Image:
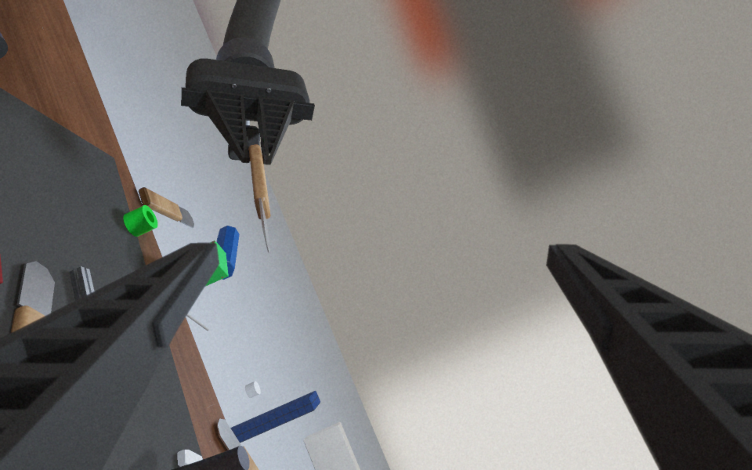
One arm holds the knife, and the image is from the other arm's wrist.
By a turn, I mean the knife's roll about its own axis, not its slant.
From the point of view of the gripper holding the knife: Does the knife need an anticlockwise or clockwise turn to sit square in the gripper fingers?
anticlockwise
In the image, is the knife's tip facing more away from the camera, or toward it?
toward
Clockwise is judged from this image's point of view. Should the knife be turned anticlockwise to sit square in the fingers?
no
